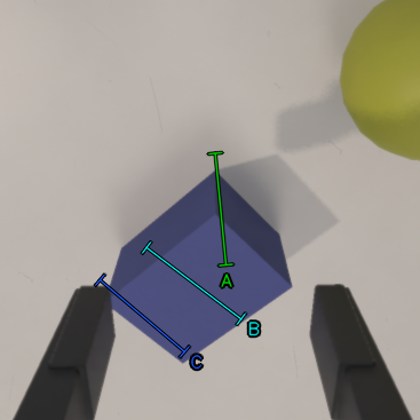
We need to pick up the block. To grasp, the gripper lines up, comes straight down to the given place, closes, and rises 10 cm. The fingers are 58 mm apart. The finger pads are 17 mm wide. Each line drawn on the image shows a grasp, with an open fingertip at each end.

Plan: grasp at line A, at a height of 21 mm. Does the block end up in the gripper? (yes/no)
no
